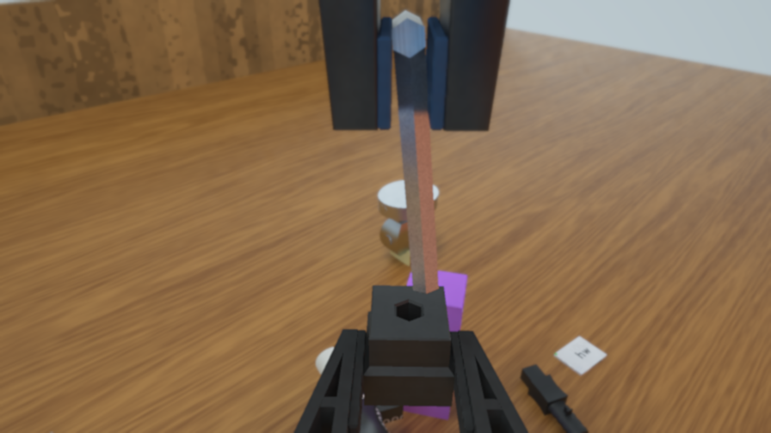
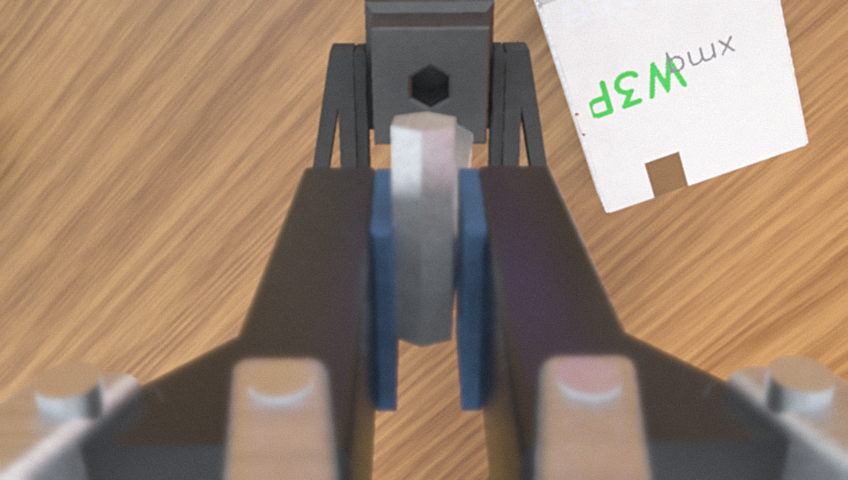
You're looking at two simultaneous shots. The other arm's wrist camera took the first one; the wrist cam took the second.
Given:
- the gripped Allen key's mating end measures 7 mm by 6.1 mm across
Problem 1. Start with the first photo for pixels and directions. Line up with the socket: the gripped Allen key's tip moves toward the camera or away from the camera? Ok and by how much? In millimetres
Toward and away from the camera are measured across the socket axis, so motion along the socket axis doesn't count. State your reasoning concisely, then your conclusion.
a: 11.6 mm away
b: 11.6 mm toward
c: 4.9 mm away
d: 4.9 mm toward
The first photo: tip at (425, 286), socket at (409, 310)
The second photo: tip at (453, 142), socket at (430, 88)
Let g be the gap along the axis, d the offset away from the first photo's camera, and s the offset to the right in the first photo
s ≈ 3.9 mm
In the first photo it looks 5.6 mm out along the axis: 0.76 g + 0.65 d - 0.01 s = 5.6
In the second photo it looks 8.8 mm out along the axis: 0.33 g - 0.94 d + 0.1 s = 8.8
Solving: g = 11.6 mm, d = -4.9 mm
Final answer: c
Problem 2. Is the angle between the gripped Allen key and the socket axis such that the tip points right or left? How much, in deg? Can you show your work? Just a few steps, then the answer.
Tip at (425, 286)
50 mm back along its center line: (410, 73)
If it were straight, that would be at (436, 77)
The difference has a component of 25.8 px left
At about 5.19 px/mm, that's 25.8 / 5.19 = 5.0 mm
Its back end leans asin(5.0 / 50) = 6° that way, so its tip points right
Final answer: 6° right
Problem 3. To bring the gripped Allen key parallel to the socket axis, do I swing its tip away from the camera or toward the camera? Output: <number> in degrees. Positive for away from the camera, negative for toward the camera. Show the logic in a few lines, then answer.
If it were straight, the gripped Allen key would be seen about 52° from end-on
It's seen about 57° from end-on
Its back end leans 57 - 52 = 5° away from the camera, so its tip points toward the camera
Final answer: 5
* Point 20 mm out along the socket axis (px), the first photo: (411, 245)
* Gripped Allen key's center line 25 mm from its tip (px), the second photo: (443, 196)
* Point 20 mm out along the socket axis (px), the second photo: (432, 132)
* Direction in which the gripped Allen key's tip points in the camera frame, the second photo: [0.09, -0.40, 0.91]
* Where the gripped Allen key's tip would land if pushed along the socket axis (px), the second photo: (451, 116)
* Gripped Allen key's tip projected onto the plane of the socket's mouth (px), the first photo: (423, 323)
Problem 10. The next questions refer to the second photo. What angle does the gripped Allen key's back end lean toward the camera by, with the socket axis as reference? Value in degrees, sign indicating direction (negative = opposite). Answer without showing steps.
6
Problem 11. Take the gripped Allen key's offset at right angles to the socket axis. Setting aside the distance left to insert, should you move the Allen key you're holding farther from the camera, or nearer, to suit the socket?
Nearer
